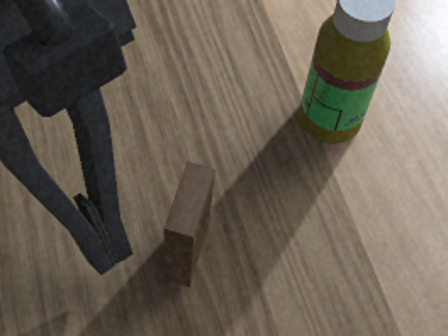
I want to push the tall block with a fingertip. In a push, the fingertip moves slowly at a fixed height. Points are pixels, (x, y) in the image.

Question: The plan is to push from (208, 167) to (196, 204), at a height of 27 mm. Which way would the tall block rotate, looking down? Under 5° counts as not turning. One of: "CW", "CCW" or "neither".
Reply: neither
